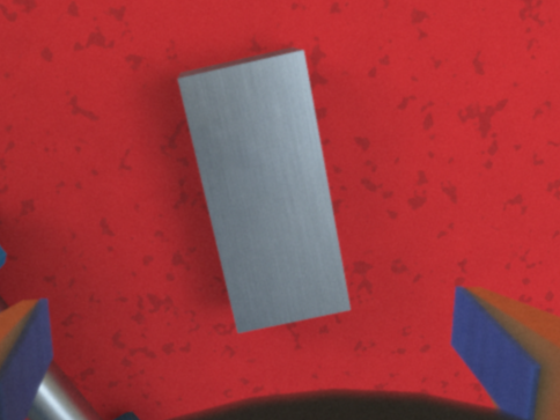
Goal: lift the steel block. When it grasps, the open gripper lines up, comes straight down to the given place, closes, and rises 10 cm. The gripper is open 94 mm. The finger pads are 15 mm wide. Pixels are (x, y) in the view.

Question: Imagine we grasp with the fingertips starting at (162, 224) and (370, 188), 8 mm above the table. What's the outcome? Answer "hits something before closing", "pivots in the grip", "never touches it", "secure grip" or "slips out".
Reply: secure grip
